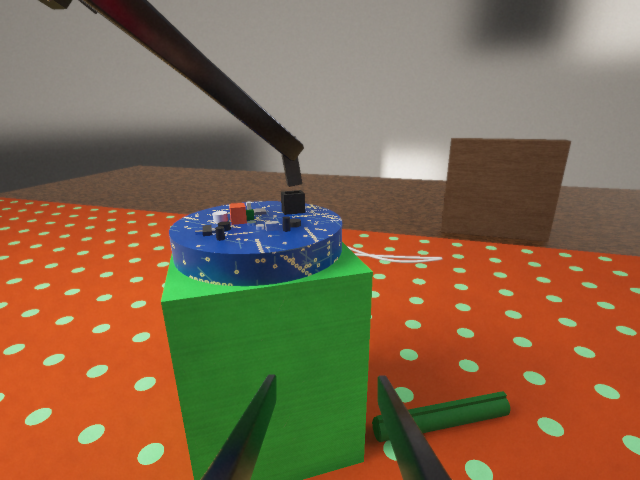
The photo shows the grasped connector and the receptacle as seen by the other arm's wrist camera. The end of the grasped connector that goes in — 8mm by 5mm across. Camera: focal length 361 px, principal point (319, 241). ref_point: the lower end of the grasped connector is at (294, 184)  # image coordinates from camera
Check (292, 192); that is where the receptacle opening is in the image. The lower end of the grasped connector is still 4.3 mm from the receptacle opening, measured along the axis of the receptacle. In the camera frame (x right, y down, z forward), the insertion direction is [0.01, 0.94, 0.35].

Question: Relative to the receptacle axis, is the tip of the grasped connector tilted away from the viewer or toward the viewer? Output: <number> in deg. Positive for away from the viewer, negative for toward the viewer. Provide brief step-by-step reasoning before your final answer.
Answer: If it were straight, the grasped connector would be seen about 78° from end-on
It's seen about 77° from end-on
Its upper end leans 78 - 77 = 1° toward the viewer, so its tip points away from the viewer
Final answer: +1
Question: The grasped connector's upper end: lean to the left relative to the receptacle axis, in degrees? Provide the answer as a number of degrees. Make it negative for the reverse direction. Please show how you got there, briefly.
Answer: Tip at (294, 184)
10 mm back along its center line: (291, 167)
If it were straight, that would be at (294, 166)
The difference has a component of 2.5 px to the left
At about 1.81 px/mm, that's 2.5 / 1.81 = 1.4 mm
Its upper end leans asin(1.4 / 10) = 8° that way, so its tip points to the right
Final answer: +8
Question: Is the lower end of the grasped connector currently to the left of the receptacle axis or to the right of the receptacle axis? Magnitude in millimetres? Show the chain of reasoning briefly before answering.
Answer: Tip at (294, 184), receptacle at (292, 192)
Gap along the axis ≈ 4.3 mm
Pushed straight in, it lands at (295, 192)
Its miss has a component of 2.4 px to the right
Scale that way ≈ 1.77 px/mm
Offset = 2.4 / 1.77 = 1.4 mm
Final answer: Right, 1.4 mm
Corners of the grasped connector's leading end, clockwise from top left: (287, 185), (300, 182), (302, 184), (288, 187)
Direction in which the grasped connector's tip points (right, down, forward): [0.15, 0.91, 0.38]
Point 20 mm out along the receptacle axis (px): (291, 156)
